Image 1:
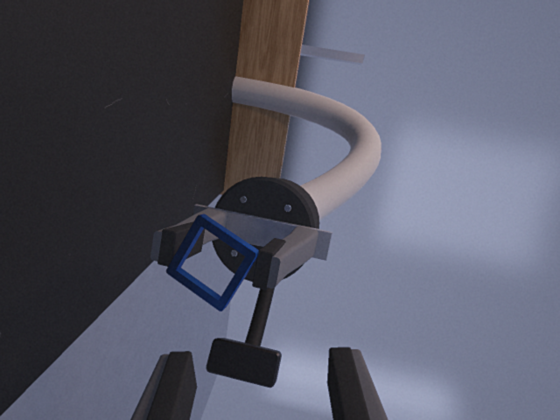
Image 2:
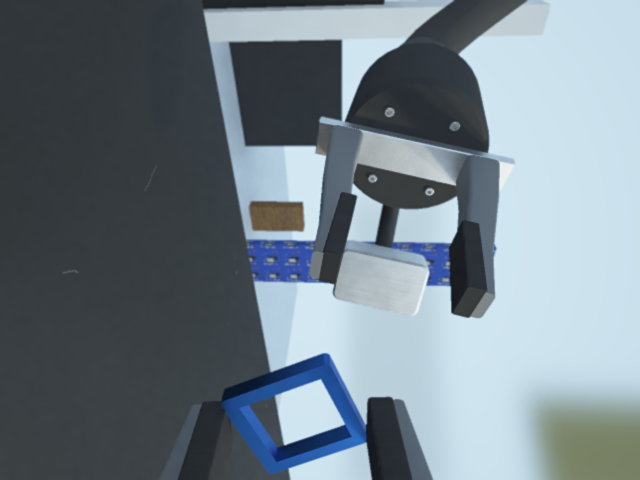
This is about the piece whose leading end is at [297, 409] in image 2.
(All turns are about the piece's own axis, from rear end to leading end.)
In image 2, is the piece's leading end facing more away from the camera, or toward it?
Away
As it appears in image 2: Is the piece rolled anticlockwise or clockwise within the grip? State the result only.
Anticlockwise
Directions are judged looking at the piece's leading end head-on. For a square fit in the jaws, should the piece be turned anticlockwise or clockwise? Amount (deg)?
Anticlockwise, 21.5°
